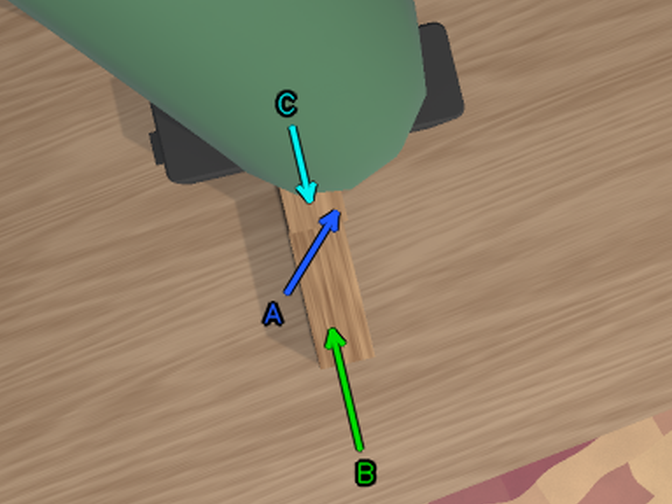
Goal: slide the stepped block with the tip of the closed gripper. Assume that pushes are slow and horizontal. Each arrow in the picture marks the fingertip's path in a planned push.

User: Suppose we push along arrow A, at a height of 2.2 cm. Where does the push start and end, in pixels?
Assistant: From [287, 292] to [335, 213]

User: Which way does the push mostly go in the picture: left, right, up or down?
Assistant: up

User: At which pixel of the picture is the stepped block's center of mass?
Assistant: [318, 239]

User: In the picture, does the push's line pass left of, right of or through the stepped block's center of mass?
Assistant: Through it

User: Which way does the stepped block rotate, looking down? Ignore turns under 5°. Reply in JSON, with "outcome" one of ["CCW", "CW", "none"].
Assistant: {"outcome": "none"}
